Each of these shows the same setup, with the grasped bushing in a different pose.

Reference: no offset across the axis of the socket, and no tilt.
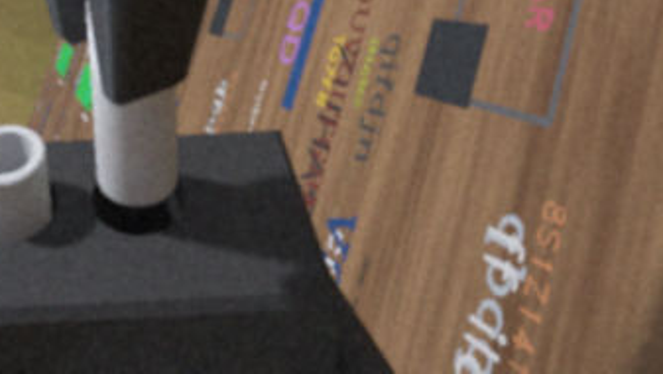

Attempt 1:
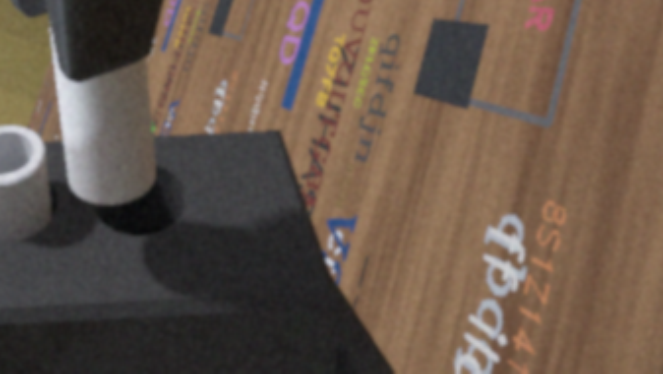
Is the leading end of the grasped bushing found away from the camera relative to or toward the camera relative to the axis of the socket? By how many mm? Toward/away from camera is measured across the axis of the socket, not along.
7.0 mm toward
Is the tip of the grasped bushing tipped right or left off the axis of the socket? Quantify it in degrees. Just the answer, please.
3° right
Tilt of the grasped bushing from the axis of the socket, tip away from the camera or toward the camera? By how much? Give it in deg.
7° toward
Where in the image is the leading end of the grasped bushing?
x=112, y=173

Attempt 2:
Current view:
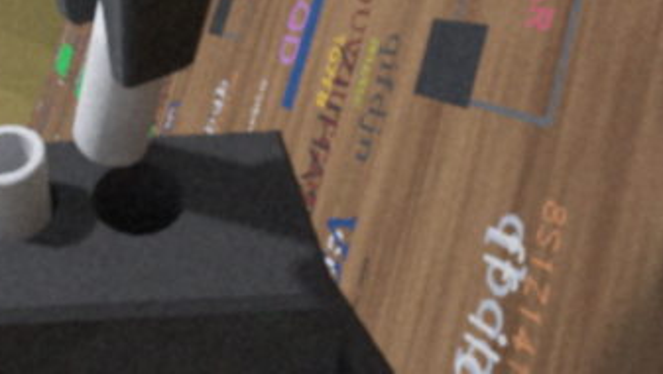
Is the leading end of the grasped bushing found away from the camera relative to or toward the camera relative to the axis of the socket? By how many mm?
6.8 mm away
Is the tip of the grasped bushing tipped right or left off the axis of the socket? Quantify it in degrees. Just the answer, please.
11° left
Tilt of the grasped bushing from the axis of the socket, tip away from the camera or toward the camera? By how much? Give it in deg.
9° away
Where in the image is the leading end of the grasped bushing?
x=111, y=134

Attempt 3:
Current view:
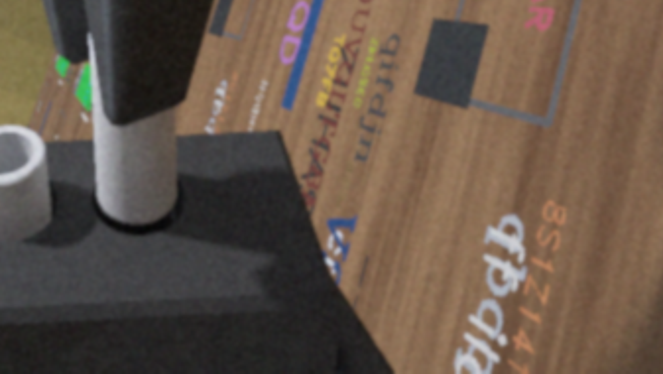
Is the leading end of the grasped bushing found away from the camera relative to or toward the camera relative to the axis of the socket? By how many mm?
0.4 mm away
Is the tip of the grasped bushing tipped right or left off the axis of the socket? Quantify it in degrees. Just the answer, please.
1° left
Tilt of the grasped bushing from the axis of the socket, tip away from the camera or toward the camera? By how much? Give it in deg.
0°
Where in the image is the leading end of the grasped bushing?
x=136, y=191

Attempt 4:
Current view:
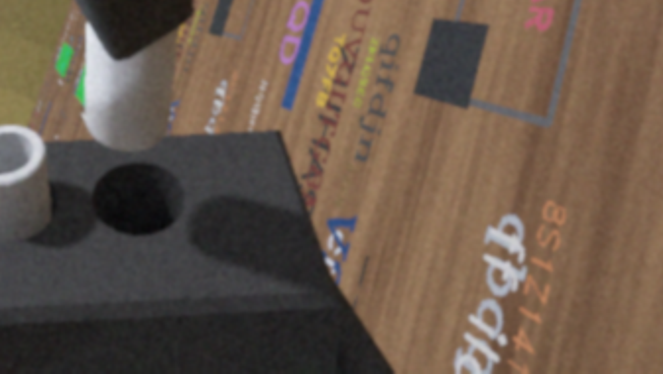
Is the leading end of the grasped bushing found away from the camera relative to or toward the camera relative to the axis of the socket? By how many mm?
1.6 mm toward
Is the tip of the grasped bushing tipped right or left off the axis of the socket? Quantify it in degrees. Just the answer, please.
4° left
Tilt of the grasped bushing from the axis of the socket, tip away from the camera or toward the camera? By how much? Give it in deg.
7° away
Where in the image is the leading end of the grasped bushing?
x=127, y=116

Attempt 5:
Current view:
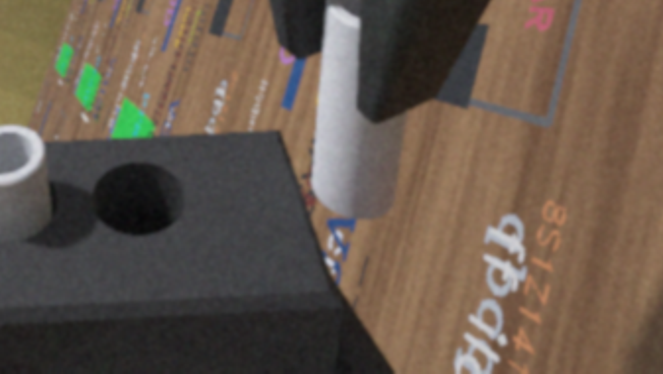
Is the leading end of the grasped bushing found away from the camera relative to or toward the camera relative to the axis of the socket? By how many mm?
6.2 mm away
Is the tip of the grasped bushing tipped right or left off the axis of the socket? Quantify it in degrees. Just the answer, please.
0°
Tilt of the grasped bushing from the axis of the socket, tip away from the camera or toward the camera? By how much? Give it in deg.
0°
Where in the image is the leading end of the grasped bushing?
x=353, y=187

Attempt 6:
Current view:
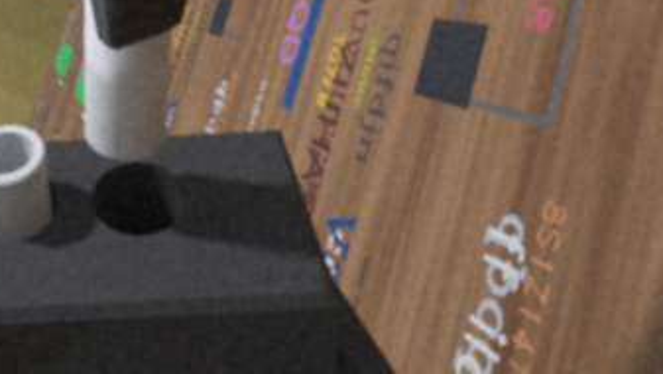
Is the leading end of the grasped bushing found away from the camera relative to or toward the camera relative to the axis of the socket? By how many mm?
1.0 mm away
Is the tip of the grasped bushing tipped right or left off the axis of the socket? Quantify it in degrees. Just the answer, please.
3° left
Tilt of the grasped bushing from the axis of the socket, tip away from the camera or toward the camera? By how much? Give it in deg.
2° toward
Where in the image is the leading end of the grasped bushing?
x=125, y=131

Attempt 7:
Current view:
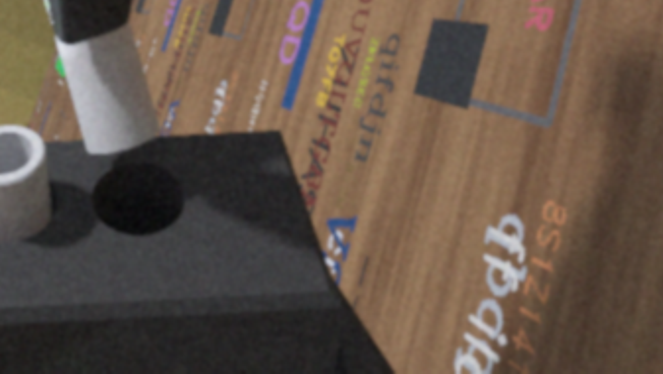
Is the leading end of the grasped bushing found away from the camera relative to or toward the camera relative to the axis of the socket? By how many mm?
5.2 mm away
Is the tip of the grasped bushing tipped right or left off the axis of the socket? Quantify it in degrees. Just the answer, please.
14° right
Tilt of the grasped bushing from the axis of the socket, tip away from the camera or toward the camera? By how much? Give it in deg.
27° toward
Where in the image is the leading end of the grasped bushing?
x=123, y=138
